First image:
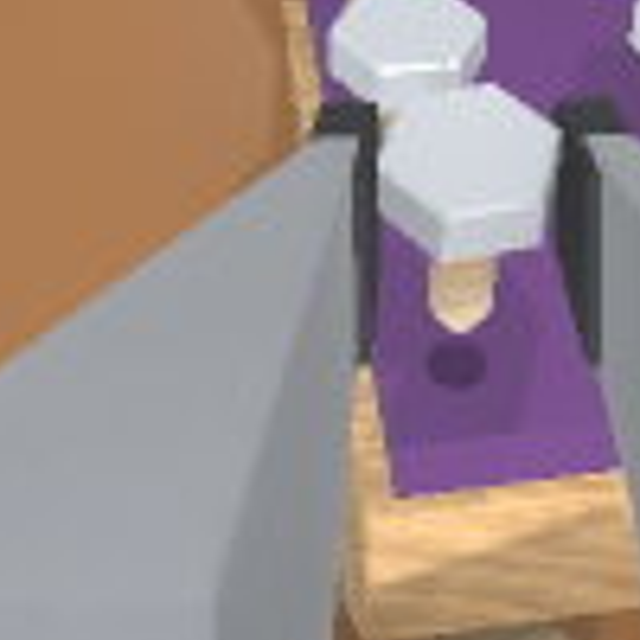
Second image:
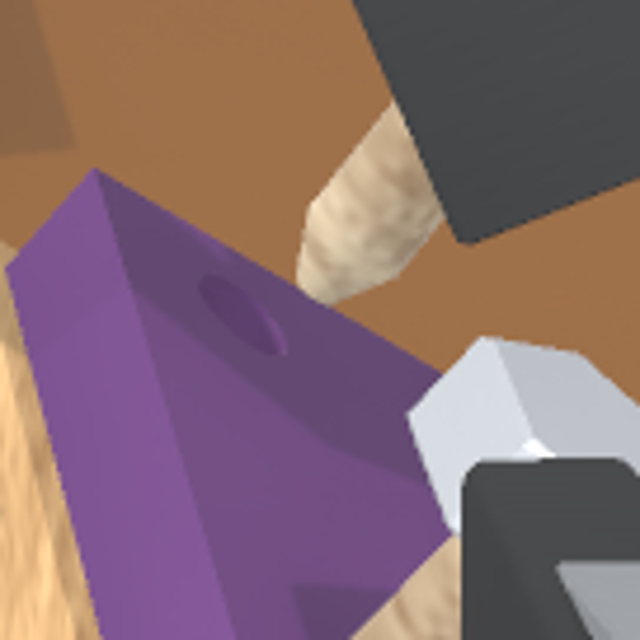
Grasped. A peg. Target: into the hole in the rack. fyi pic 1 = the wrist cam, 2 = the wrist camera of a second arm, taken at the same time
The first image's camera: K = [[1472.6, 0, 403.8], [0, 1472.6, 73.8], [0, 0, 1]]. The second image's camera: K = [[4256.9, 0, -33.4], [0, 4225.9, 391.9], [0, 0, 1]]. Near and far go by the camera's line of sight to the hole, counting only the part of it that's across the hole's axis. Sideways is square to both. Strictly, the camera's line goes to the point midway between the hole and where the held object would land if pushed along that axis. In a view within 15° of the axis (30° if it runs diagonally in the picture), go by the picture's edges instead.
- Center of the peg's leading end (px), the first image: [459, 322]
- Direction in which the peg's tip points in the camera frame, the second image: [-0.55, 0.72, 0.41]
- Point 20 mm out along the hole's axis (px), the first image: [463, 253]
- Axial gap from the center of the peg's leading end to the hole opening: 4.7 mm
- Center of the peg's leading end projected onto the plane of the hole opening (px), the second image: [271, 336]
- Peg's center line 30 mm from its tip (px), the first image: [469, 159]
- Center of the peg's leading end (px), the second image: [314, 290]
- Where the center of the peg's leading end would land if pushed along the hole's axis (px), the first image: [458, 346]
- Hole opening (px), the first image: [456, 363]
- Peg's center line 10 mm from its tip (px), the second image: [398, 185]
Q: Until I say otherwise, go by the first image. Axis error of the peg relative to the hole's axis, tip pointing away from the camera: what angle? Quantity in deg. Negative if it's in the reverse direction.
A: 4
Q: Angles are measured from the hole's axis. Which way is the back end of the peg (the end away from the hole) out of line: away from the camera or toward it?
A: Toward it
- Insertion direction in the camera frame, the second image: [-0.61, 0.69, 0.40]
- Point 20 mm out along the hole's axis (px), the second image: [426, 114]
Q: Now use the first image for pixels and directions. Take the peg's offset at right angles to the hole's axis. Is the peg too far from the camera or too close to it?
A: Too far from the camera, by 2.7 mm.
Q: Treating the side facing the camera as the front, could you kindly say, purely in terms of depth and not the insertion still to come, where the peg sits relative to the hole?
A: Behind it
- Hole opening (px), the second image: [242, 314]
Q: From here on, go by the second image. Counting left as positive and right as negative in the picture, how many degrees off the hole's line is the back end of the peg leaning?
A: 4°
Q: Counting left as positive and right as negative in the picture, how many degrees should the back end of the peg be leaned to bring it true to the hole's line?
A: -4°
